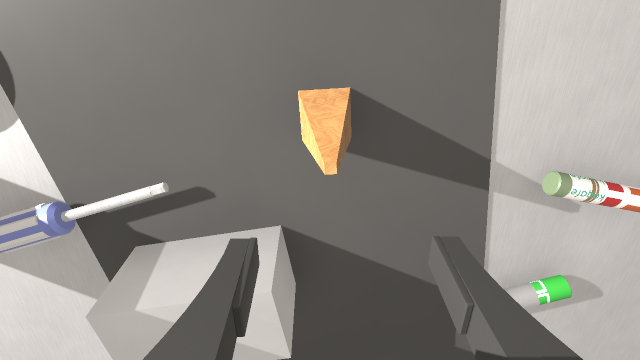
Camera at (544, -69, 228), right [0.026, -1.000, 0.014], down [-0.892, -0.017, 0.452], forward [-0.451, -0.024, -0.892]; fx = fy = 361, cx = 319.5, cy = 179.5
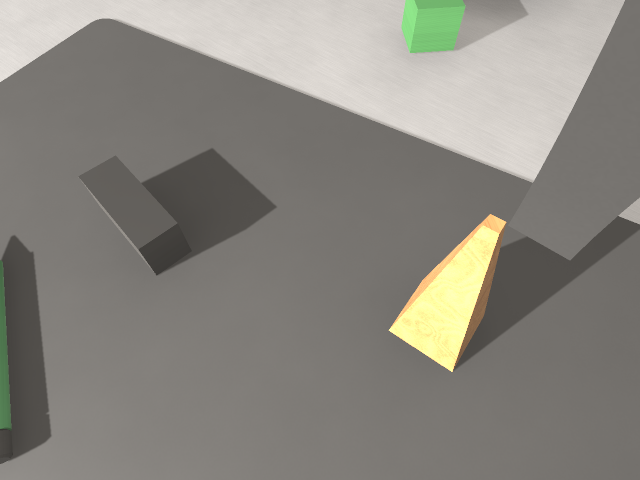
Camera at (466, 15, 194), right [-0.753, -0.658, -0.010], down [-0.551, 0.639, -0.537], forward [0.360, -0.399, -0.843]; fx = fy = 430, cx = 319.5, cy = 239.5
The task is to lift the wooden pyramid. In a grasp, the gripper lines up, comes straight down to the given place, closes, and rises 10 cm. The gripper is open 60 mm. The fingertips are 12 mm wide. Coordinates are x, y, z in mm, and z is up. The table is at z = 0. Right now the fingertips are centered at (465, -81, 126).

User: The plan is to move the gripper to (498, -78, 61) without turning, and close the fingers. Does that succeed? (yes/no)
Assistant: no

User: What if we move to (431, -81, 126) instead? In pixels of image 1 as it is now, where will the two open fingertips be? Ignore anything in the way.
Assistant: (262, 320) and (415, 318)

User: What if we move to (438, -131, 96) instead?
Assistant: (377, 259) and (506, 258)

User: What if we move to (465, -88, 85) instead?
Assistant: (285, 193) and (417, 192)

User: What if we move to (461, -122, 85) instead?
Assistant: (360, 202) and (490, 201)

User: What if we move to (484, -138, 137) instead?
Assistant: (438, 224) and (634, 222)

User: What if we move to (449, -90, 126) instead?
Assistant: (283, 285) and (444, 283)

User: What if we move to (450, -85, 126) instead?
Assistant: (269, 283) and (431, 282)

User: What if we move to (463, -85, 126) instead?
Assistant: (269, 254) and (439, 253)
